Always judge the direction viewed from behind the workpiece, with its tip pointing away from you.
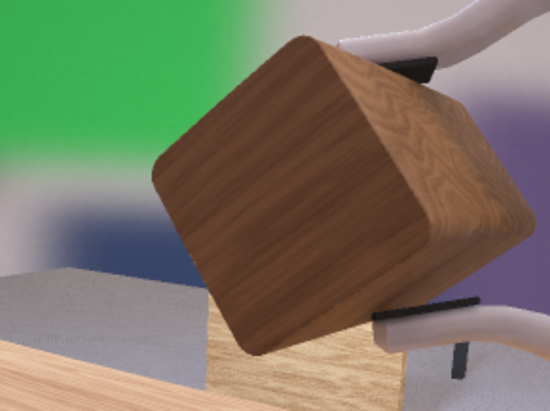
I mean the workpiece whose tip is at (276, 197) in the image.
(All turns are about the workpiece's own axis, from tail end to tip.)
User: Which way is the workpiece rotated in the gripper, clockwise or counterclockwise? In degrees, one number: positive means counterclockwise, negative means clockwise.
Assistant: -22

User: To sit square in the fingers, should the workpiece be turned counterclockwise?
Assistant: yes
